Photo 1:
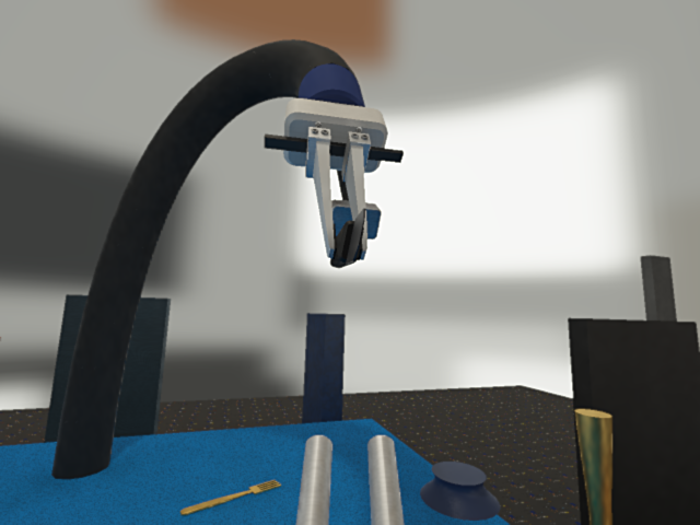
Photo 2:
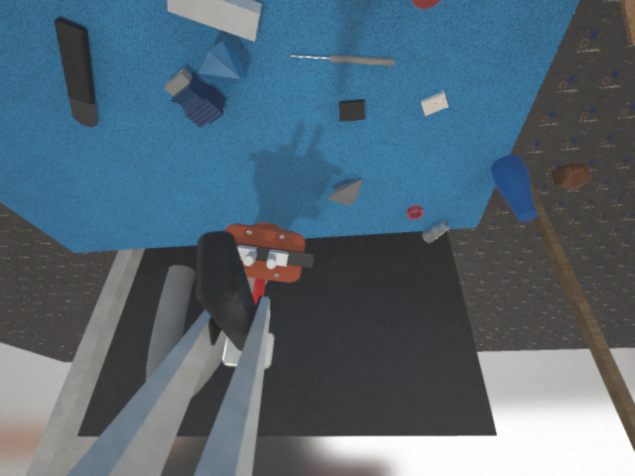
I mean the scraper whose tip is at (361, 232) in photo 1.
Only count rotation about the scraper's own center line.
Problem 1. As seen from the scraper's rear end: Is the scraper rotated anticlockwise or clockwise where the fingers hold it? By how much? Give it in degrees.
anticlockwise, 9.1 deg
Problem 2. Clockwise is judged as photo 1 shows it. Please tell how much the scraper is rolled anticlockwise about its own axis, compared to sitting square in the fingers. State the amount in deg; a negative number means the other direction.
-9.1
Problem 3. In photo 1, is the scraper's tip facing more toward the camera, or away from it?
toward
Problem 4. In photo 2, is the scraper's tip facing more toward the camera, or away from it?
away
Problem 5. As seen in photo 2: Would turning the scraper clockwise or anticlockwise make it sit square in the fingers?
clockwise
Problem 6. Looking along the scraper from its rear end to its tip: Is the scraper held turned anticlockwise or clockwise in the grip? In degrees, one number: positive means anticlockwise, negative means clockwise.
9.1
